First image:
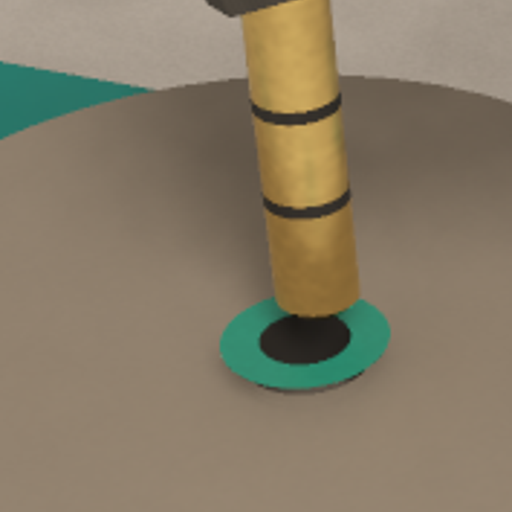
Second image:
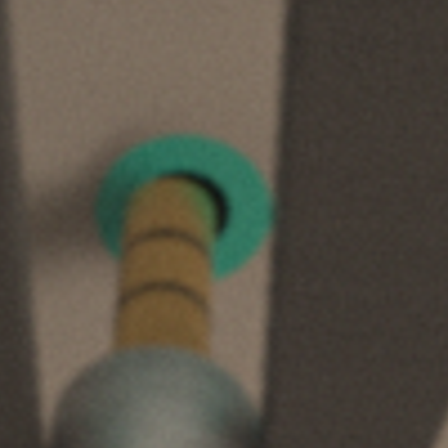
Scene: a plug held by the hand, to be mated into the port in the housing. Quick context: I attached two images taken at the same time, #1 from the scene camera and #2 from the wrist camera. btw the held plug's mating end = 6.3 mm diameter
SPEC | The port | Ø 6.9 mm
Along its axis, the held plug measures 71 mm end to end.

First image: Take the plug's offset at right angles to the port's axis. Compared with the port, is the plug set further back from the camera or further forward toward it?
Further back
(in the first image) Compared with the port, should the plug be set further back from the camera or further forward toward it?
Further forward
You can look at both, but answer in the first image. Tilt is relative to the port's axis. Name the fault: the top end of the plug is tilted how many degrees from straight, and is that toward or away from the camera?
2 degrees away from the camera
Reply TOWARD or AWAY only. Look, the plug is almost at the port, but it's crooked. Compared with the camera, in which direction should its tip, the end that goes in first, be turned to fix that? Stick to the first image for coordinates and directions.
AWAY
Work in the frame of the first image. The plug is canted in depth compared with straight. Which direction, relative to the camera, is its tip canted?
Toward the camera
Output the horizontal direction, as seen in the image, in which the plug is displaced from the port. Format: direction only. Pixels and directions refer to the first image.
right
